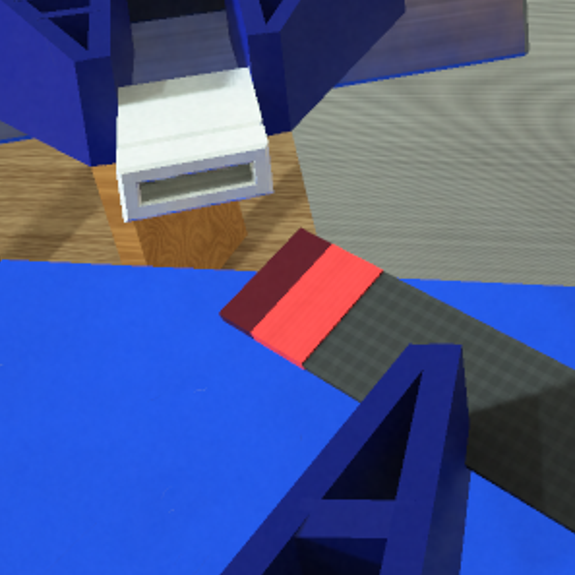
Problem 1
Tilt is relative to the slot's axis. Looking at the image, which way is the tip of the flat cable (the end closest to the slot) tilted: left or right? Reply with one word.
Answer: left

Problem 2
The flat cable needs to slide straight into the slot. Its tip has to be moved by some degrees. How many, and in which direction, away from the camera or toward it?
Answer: 6.9 degrees, away from the camera.

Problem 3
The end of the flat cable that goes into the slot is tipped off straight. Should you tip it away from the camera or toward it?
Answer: away

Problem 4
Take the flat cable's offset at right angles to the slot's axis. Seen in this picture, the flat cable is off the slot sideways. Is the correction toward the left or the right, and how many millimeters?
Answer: Toward the left, 4.3 mm

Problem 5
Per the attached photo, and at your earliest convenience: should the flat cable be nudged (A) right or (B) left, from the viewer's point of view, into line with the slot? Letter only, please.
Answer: B

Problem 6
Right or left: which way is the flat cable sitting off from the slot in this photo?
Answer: right

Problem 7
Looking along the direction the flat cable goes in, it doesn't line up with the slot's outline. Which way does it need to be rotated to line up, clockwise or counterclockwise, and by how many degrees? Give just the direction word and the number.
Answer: clockwise 21.3
